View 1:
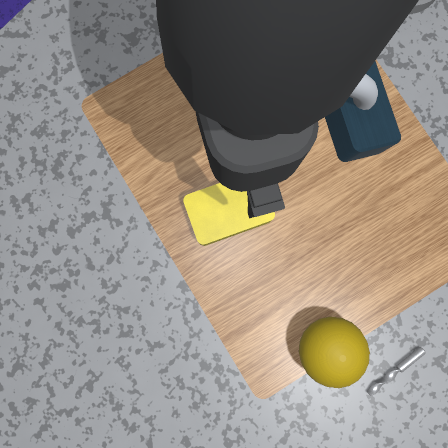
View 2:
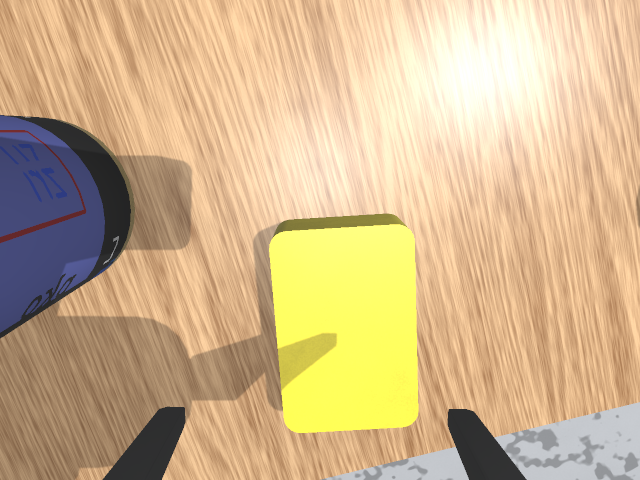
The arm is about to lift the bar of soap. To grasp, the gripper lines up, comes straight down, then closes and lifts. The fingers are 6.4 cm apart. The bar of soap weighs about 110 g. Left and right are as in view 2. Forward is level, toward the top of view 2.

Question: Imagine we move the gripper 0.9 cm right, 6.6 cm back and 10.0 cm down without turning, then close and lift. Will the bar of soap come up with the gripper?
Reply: No.

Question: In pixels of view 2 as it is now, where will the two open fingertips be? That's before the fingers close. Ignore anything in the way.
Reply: (269, 420) and (405, 421)

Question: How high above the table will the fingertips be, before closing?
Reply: 0.7 cm
